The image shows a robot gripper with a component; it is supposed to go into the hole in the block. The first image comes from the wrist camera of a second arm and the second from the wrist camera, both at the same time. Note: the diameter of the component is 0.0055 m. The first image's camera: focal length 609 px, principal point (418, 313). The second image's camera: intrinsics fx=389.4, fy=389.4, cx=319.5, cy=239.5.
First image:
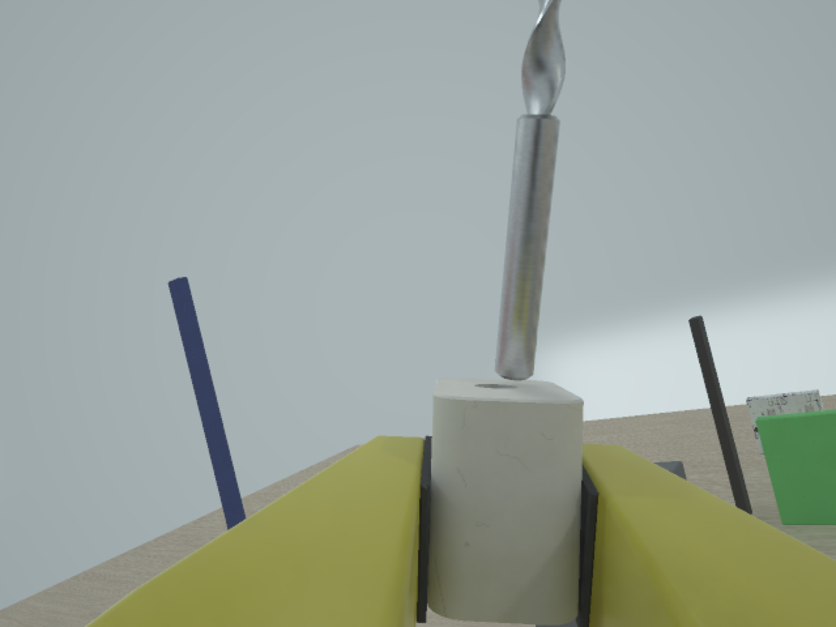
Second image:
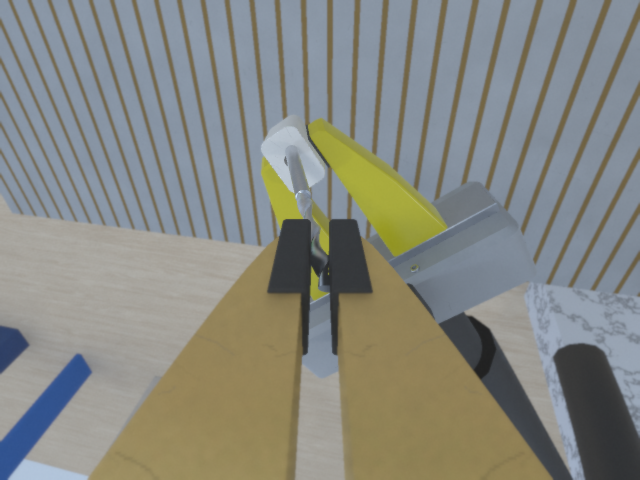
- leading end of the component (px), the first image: (513, 375)
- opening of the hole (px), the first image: (496, 386)
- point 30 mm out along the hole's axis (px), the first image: (502, 168)
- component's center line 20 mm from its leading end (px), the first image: (527, 234)
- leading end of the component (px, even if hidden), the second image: (291, 150)
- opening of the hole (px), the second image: (291, 160)
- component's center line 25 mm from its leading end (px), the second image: (299, 182)
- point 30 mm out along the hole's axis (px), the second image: (285, 184)
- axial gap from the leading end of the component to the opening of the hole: 1.3 mm
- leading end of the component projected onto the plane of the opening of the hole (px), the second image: (291, 149)
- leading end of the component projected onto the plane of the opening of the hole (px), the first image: (513, 384)
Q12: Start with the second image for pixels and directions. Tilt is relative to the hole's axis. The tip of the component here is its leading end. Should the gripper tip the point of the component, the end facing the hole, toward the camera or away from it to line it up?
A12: Away from it
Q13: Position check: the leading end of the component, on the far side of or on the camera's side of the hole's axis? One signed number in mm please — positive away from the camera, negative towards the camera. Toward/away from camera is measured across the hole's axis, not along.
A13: -4.4
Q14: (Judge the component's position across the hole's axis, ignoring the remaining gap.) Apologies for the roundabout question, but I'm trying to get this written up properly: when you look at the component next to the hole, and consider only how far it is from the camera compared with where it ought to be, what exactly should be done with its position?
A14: Move it farther from the camera
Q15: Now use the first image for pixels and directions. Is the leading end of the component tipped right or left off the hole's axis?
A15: left
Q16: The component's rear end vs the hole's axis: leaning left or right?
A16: right
